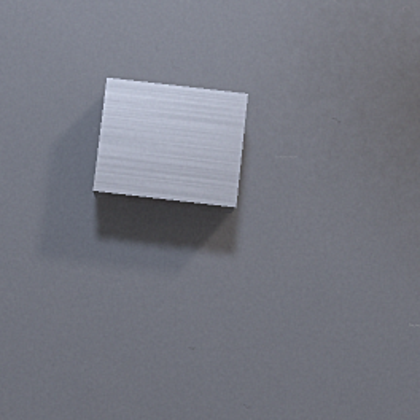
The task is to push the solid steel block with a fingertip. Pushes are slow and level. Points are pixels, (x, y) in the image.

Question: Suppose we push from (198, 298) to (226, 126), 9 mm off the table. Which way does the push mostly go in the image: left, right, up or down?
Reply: up

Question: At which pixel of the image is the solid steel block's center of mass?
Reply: (169, 146)

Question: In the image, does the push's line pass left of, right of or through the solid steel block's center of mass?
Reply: Right of it

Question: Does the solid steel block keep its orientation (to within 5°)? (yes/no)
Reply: no
